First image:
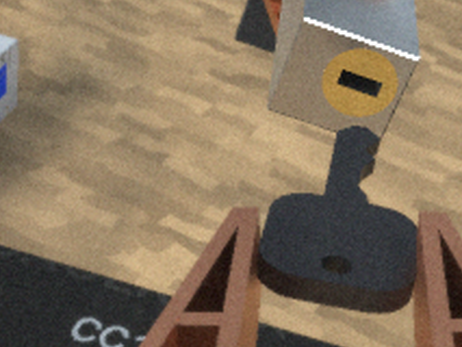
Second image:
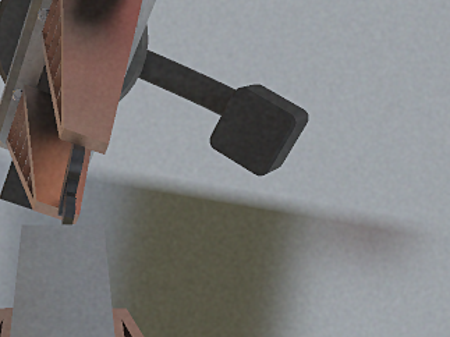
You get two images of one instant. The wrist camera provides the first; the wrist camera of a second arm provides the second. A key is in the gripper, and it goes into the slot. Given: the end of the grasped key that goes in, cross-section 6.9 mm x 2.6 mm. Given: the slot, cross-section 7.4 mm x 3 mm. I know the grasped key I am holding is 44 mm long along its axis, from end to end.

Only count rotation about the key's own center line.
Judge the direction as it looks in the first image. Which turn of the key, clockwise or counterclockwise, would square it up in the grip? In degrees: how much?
7.9° counterclockwise
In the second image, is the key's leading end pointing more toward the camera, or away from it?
toward
